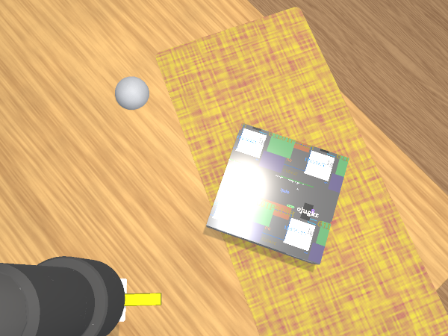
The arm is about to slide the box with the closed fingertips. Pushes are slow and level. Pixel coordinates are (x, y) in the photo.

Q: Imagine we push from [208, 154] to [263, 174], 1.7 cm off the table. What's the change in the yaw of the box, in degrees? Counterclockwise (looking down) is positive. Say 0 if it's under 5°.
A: -11
